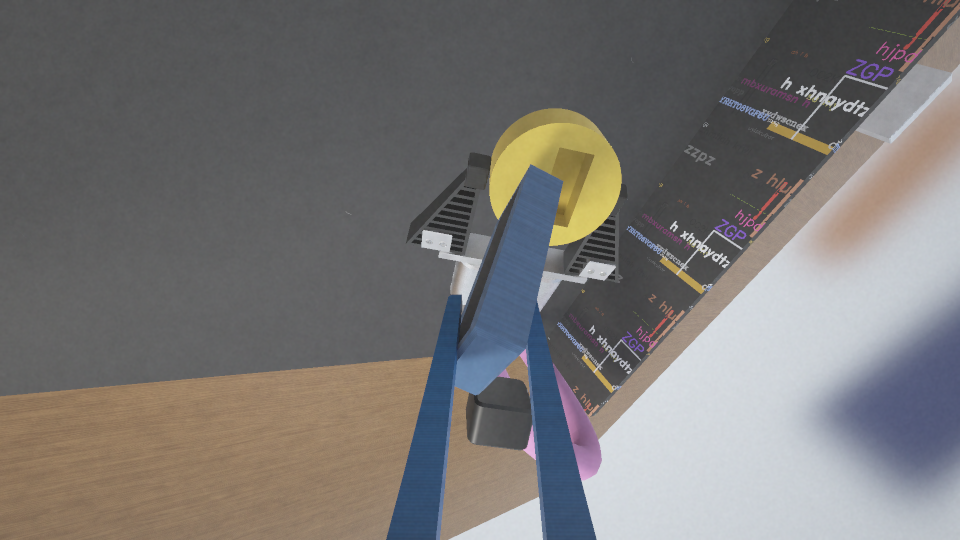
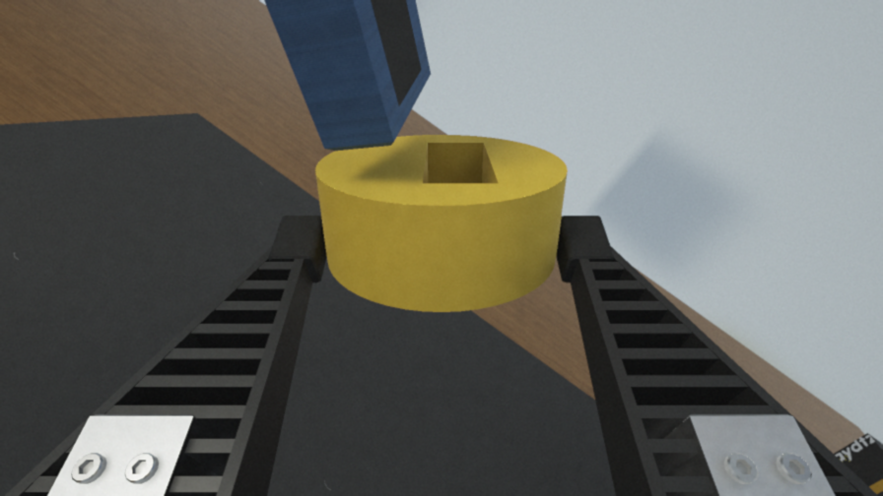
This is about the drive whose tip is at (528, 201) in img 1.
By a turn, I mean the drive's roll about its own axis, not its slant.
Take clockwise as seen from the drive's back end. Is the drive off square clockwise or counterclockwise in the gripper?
Clockwise

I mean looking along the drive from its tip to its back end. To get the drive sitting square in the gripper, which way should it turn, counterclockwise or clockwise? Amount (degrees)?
23 deg clockwise
